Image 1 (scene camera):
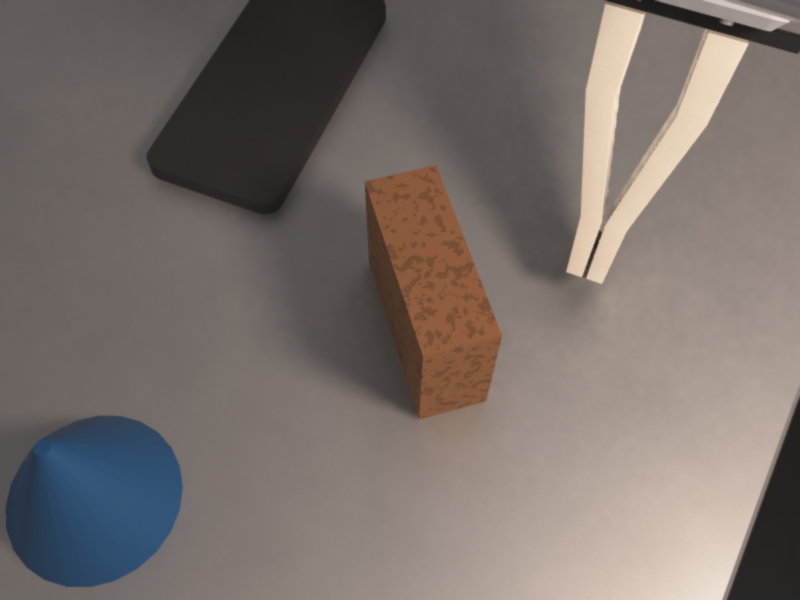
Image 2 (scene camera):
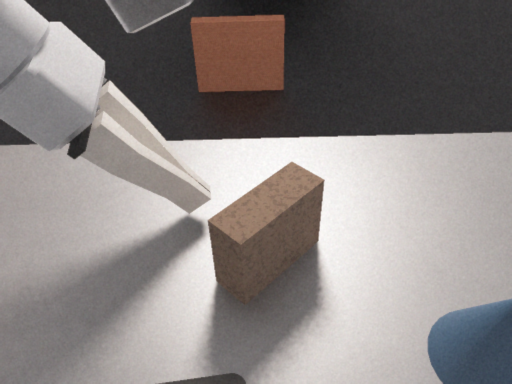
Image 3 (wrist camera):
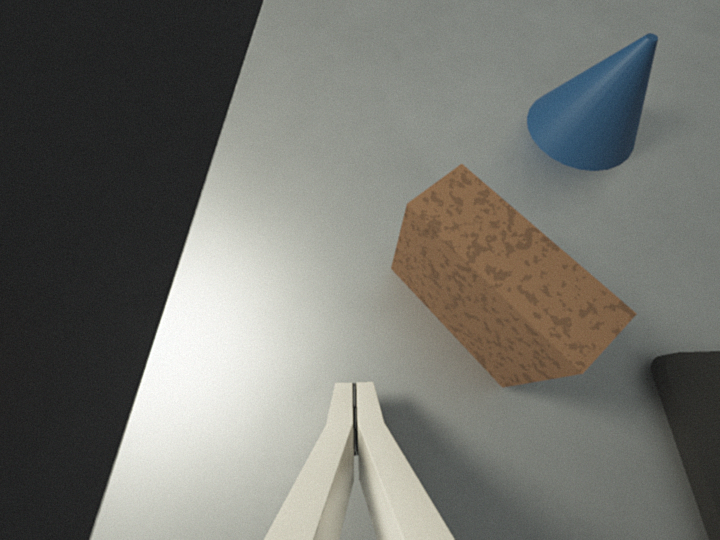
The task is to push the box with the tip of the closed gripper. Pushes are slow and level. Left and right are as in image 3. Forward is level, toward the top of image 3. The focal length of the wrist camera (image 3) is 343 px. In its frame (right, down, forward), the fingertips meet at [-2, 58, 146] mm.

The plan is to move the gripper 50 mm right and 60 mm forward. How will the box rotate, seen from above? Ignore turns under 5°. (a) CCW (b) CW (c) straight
b
